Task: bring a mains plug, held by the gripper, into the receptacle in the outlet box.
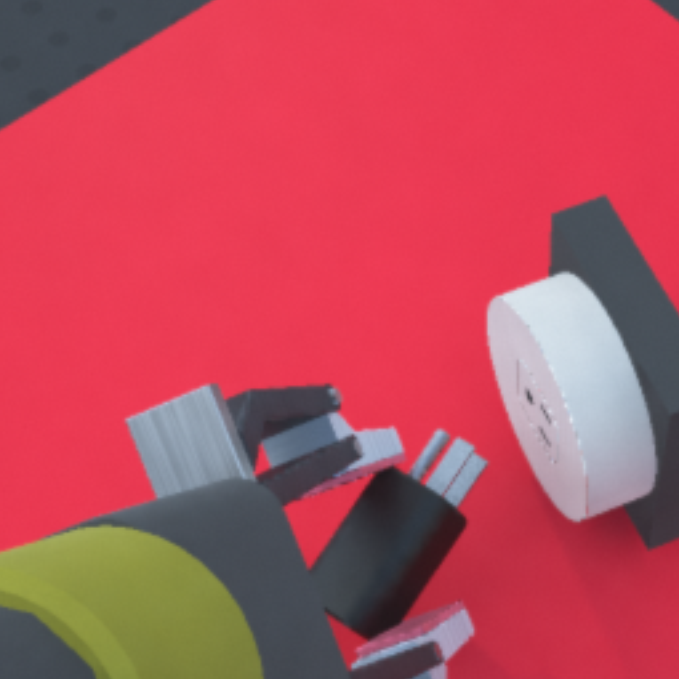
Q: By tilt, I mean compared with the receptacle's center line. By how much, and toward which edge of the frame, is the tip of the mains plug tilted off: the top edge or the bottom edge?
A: 35° toward the top edge
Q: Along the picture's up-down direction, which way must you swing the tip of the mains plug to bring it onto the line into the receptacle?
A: Downward
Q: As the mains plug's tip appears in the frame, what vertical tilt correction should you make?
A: Tip tilted down
